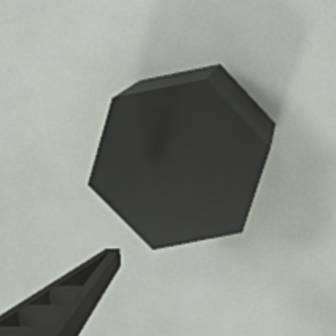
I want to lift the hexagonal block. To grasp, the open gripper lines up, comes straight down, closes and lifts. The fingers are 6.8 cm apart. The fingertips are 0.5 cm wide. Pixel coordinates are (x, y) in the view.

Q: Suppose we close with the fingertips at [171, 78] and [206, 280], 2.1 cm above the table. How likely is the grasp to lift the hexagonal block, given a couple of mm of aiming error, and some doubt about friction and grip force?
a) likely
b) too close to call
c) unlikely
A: b
